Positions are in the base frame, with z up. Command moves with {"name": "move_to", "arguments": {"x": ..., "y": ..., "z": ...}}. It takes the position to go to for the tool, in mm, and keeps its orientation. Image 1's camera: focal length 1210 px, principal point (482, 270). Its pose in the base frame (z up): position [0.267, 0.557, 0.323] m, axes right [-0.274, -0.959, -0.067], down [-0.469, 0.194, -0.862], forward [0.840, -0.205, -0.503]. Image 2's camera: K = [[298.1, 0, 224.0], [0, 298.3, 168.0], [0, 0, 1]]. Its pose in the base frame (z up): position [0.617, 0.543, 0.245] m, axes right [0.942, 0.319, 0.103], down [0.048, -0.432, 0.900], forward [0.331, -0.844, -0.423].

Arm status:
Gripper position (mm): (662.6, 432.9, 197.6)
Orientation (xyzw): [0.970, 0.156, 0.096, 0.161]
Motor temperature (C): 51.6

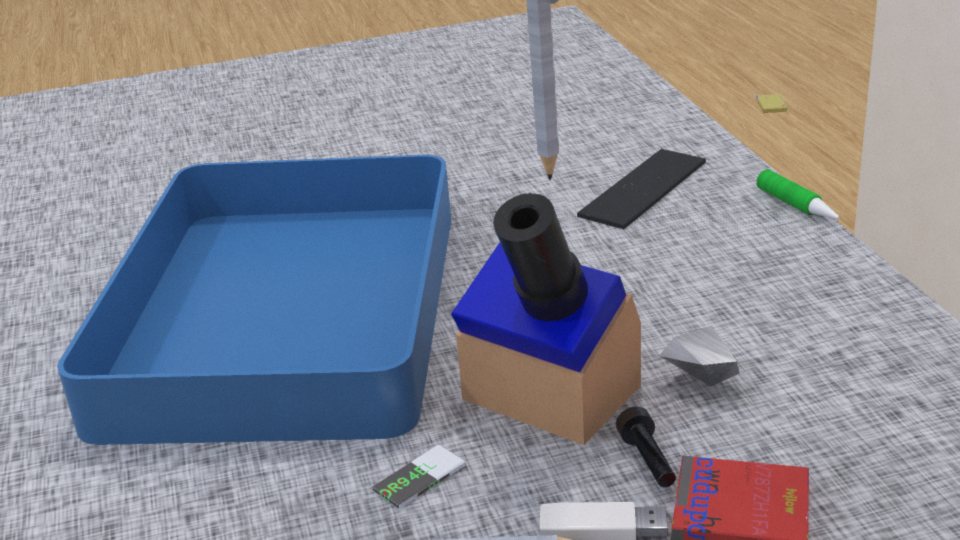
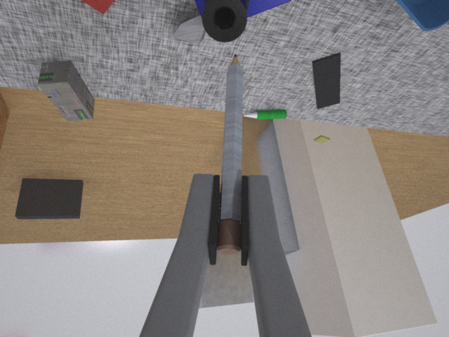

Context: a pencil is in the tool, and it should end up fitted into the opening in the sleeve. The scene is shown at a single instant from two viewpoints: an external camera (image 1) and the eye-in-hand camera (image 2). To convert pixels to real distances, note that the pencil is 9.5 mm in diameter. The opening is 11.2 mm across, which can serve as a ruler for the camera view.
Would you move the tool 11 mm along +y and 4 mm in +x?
{"name": "move_to", "arguments": {"x": 666.6, "y": 443.9, "z": 197.6}}
